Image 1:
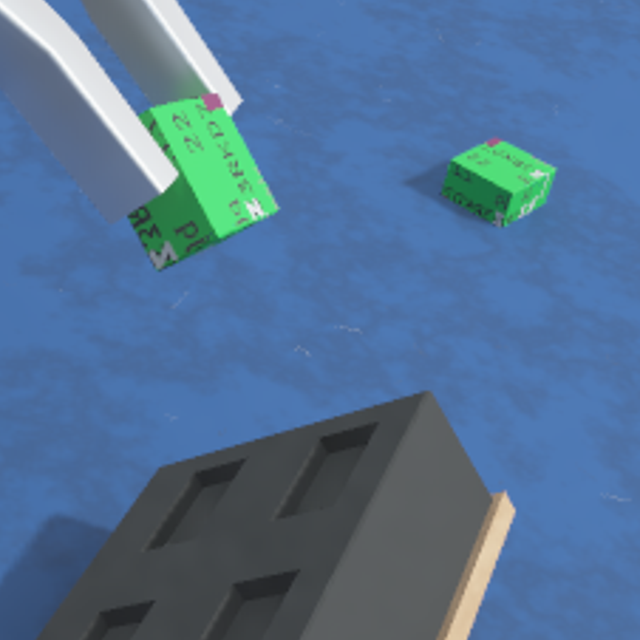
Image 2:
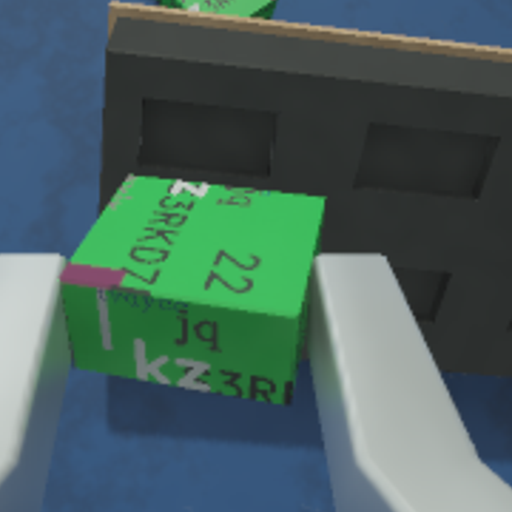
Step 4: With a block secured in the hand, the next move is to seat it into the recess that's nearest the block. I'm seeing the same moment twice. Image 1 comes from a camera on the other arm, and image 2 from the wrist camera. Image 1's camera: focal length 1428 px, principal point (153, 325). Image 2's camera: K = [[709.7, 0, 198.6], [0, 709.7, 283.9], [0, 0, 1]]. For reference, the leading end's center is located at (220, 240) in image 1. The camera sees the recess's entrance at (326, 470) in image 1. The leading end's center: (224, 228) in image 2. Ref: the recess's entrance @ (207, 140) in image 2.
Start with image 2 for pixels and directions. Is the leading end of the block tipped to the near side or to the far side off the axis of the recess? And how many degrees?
Near side, 3°
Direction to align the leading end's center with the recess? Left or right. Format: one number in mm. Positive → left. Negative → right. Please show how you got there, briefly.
Leading end at (224, 228), recess at (207, 140)
Gap along the axis ≈ 47.9 mm
Pushed straight in, it lands at (213, 109)
Its miss has a component of 8.0 px right
Scale that way ≈ 5.22 px/mm
Offset = 8.0 / 5.22 = 1.5 mm
Answer: 1.5
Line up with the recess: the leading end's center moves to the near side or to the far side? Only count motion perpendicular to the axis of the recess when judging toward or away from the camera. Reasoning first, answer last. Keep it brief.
Image 2: leading end at (224, 228), recess at (207, 140)
Image 1: leading end at (220, 240), recess at (326, 470)
Let g be the gap along the axis, d the offset away from image 2's camera, and s the offset to the right in image 2
s ≈ 1.5 mm
In image 2 it looks 11.6 mm out along the axis: 0.36 g + 0.93 d - 0.01 s = 11.6
In image 1 it looks 42.3 mm out along the axis: 0.92 g + 0.17 d - 0.37 s = 42.3
Solving: g = 47.7 mm, d = -6.0 mm
Answer: Far side
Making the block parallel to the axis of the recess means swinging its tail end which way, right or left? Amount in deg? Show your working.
Leading end at (224, 228)
20 mm back along its center line: (184, 323)
If it were straight, that would be at (232, 315)
The difference has a component of 48.3 px left
At about 9.12 px/mm, that's 48.3 / 9.12 = 5.3 mm
Its tail end leans asin(5.3 / 20) = 15° that way, so its leading end points right
Answer: Right, 15°
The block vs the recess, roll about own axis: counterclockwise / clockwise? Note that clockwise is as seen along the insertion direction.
Counterclockwise
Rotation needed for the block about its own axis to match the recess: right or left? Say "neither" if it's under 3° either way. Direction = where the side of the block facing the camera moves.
Right
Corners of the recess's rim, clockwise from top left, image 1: (318, 437), (380, 420), (334, 505), (269, 521)
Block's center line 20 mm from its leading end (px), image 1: (165, 136)
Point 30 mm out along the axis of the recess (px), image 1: (244, 335)
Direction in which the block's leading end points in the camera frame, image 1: [0.47, 0.88, 0.00]
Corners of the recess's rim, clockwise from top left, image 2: (143, 97), (280, 112), (268, 180), (137, 166)
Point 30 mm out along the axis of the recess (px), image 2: (212, 209)
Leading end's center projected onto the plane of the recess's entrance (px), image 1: (353, 463)
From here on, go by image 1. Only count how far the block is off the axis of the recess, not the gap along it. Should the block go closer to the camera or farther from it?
Farther
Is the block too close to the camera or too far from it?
Too close
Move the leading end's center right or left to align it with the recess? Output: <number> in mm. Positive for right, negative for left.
-4.9
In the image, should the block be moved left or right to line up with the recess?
Left
